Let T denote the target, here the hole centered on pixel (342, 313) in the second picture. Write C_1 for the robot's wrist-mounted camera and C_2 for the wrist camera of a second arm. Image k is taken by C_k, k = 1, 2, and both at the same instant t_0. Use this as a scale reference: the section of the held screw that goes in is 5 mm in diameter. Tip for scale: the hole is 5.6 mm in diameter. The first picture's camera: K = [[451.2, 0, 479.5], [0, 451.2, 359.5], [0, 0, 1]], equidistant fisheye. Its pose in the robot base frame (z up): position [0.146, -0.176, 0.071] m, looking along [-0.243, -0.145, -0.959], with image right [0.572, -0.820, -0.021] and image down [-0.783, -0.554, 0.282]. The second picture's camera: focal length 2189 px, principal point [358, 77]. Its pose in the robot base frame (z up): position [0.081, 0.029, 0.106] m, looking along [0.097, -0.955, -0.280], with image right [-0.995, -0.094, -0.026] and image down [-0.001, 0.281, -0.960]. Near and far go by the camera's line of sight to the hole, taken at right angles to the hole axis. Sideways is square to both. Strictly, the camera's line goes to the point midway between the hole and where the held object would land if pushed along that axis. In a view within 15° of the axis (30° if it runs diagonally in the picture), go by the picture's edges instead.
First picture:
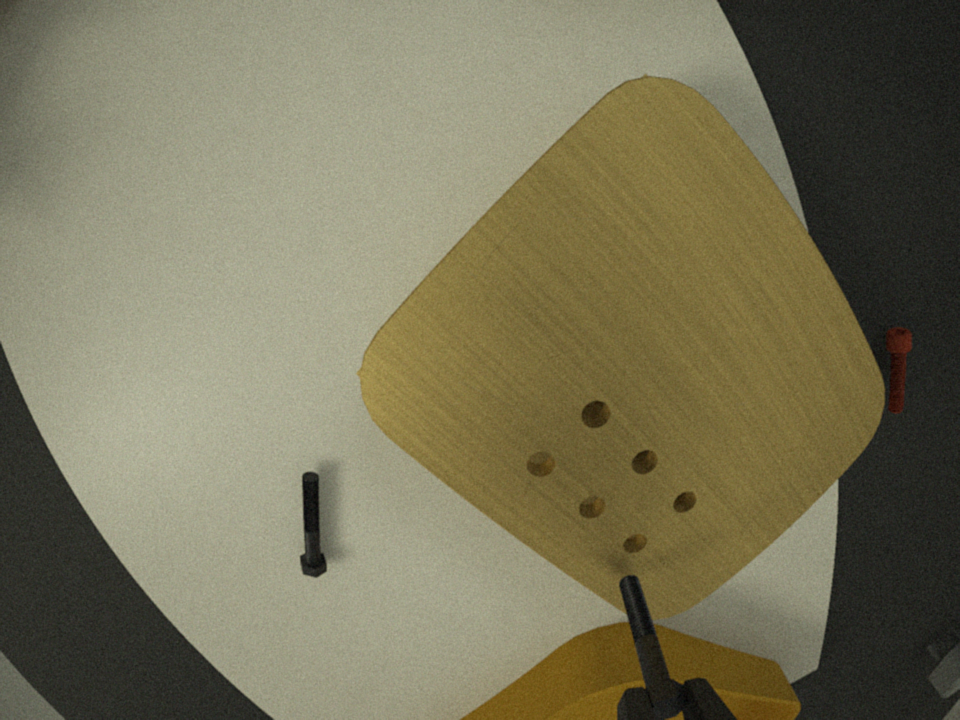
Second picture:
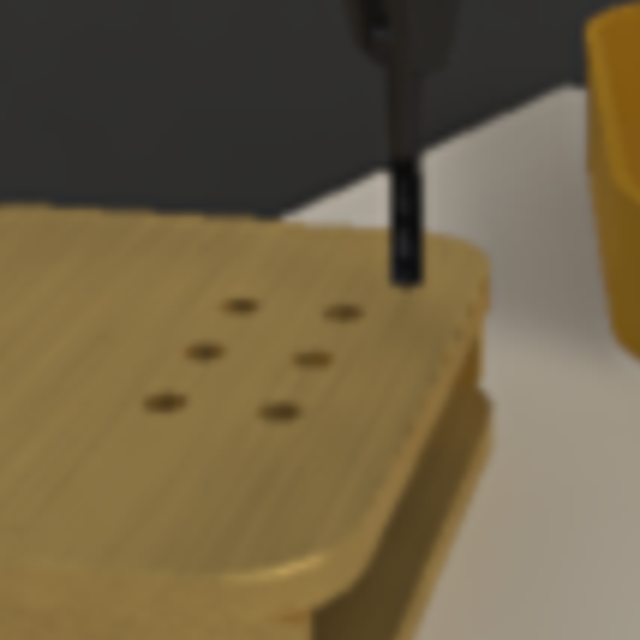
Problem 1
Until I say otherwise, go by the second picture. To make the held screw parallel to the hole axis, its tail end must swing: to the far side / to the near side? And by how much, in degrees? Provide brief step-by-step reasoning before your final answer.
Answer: If it were straight, the held screw would be seen about 68° from end-on
It's seen about 66° from end-on
Its tail end leans 68 - 66 = 2° to the near side, so its tip points to the far side
Answer: Far side, 2°
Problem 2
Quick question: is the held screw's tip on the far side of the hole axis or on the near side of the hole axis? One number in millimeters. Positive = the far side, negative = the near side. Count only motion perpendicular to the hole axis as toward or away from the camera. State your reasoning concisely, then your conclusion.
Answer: The second picture: tip at [407, 282], hole at [342, 313]
The first picture: tip at [628, 581], hole at [635, 543]
Let g be the gap along the axis, d the offset away from the second picture's camera, and s the offset to the right in the second picture
s ≈ 8.7 mm
In the second picture it looks 3.9 mm out along the axis: 0.92 g + 0.38 d - 0.01 s = 3.9
In the first picture it looks -4.7 mm across the axis (right is positive): 0.55 d - 0.83 s = -4.7
Solving: g = 2.4 mm, d = 4.6 mm
Answer: 4.6
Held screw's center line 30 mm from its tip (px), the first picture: [658, 686]
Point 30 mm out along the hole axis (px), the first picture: [676, 645]
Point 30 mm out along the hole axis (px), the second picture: [336, 96]
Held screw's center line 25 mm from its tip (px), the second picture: [405, 106]
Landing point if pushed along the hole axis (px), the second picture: [407, 299]
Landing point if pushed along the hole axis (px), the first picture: [626, 574]
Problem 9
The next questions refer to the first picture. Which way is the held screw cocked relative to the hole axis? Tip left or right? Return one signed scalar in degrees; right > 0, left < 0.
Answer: 2
